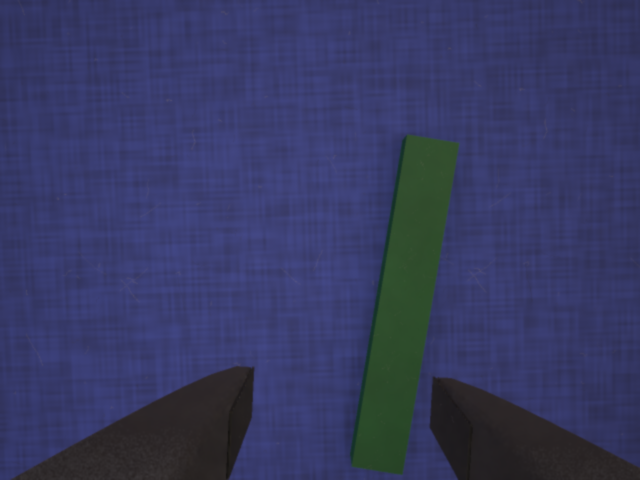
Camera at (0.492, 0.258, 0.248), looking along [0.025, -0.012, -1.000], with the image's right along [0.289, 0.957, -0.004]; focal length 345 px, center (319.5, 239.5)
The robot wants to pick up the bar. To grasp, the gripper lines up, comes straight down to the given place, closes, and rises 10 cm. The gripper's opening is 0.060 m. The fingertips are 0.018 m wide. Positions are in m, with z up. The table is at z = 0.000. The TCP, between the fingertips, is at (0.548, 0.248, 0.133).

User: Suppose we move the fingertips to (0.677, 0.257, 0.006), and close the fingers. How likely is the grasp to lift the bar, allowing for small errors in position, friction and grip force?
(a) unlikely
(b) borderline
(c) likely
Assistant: a
